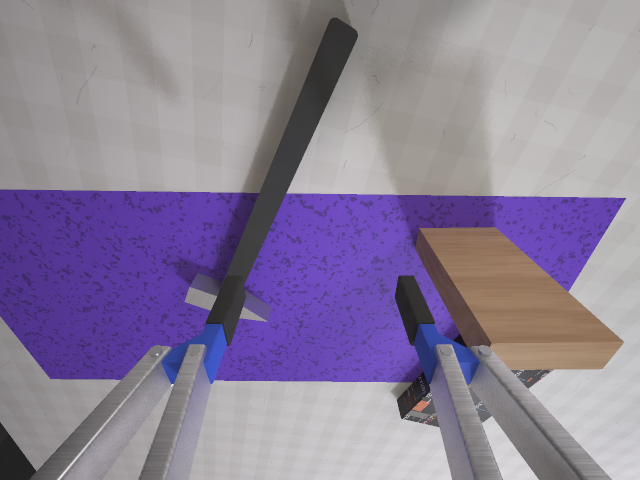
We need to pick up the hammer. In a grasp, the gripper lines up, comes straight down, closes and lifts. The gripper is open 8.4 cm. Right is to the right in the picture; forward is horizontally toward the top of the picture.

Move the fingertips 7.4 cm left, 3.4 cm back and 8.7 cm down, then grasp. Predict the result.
It's held firmly, and lifts cleanly.

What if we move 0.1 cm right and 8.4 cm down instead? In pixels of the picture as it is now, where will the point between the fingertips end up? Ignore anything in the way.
(321, 218)

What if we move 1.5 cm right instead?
(346, 286)

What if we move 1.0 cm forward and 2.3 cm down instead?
(320, 248)

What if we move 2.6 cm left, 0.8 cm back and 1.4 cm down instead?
(277, 281)
